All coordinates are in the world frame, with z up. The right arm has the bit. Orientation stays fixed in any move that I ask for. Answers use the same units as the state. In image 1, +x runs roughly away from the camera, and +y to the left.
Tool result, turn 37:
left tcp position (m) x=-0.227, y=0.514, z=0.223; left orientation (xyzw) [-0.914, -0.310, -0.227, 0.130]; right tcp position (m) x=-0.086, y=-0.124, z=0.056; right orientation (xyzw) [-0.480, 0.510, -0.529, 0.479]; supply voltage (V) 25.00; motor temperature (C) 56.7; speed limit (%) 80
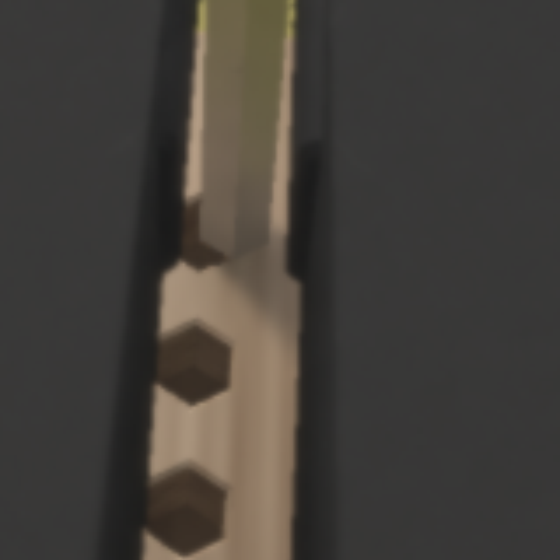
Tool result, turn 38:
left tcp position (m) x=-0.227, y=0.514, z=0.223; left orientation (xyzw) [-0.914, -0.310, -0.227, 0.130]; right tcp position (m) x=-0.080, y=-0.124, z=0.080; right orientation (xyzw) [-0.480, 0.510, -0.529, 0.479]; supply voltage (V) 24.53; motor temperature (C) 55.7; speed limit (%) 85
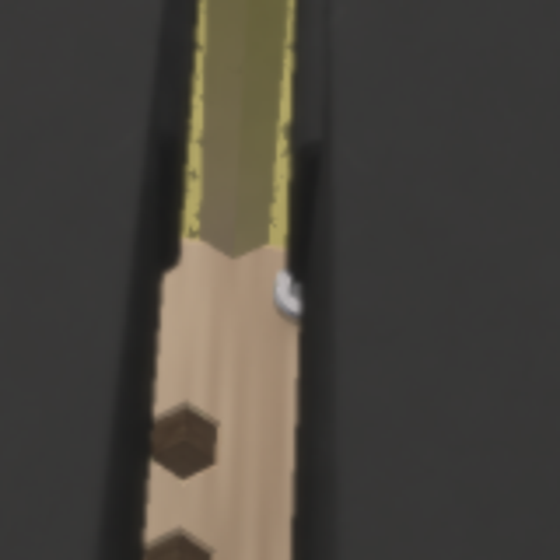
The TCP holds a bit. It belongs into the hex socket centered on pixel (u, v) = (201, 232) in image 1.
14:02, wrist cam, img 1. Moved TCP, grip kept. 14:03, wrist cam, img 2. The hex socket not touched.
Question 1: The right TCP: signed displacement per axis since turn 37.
x=0.006, y=0.000, z=0.024

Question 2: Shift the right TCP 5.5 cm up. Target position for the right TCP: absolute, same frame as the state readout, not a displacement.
x=-0.080, y=-0.124, z=0.135
